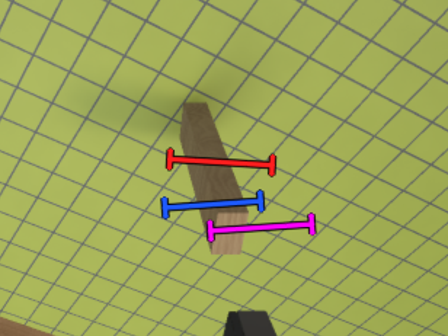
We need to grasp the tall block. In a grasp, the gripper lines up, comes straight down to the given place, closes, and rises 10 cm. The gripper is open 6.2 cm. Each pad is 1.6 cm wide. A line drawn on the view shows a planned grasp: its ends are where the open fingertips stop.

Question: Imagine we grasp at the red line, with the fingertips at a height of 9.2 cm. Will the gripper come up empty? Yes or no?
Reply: Yes
